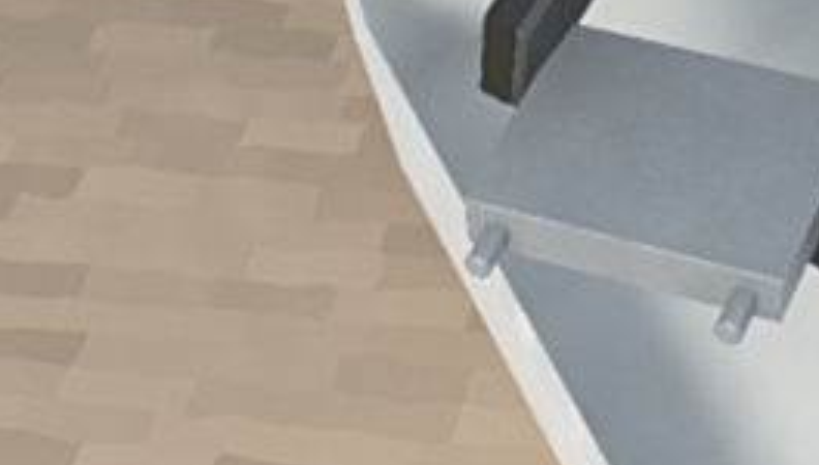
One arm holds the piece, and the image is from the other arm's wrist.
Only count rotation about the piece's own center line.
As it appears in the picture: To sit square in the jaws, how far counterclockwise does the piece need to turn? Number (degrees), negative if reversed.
-13
